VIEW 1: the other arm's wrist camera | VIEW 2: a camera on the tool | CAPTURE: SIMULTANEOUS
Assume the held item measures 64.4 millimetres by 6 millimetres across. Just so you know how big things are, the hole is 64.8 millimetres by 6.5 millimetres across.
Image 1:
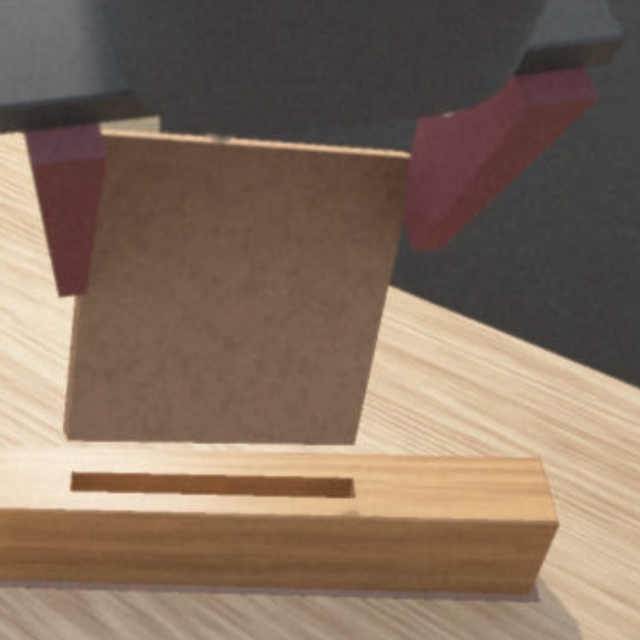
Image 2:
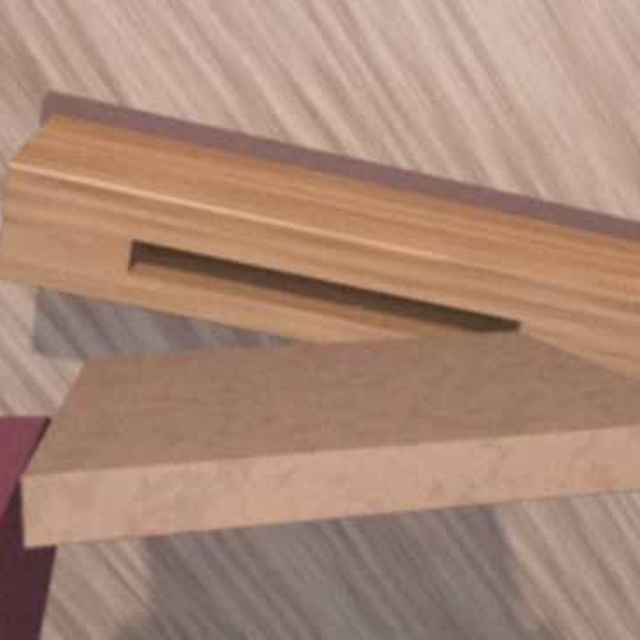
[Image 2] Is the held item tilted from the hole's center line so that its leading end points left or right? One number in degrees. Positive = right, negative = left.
-8
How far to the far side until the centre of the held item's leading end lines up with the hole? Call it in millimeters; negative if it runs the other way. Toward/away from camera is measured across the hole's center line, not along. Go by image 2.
-2
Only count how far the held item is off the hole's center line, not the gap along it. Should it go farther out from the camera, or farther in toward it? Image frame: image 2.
Farther in toward the camera, 2 mm.
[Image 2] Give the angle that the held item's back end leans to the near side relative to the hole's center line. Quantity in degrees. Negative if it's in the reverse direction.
22
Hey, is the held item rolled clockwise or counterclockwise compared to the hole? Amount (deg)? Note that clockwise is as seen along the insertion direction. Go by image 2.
Counterclockwise, 13°
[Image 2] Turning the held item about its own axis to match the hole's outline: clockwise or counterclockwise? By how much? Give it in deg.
Clockwise, 13°
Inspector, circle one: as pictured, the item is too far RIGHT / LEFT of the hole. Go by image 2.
Left
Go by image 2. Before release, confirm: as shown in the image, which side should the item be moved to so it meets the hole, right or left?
Right
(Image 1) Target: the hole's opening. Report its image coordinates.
(211, 484)
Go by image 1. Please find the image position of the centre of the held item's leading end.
(211, 438)
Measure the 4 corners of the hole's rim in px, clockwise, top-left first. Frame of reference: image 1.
(71, 471), (353, 477), (356, 498), (69, 491)
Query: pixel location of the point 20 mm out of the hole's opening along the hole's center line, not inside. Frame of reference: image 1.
(216, 420)
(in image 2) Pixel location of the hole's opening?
(326, 298)
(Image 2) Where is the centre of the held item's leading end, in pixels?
(311, 363)
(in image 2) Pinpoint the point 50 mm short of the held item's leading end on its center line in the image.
(376, 448)
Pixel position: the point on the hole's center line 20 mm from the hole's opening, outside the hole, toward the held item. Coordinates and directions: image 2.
(321, 361)
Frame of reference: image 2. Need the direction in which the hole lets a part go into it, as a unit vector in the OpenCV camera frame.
[0.00, -0.40, 0.92]
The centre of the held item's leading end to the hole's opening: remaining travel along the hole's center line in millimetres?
17 mm
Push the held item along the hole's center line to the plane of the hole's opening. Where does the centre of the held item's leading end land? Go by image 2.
(316, 309)
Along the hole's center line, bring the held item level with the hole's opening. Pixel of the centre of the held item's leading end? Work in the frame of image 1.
(206, 492)
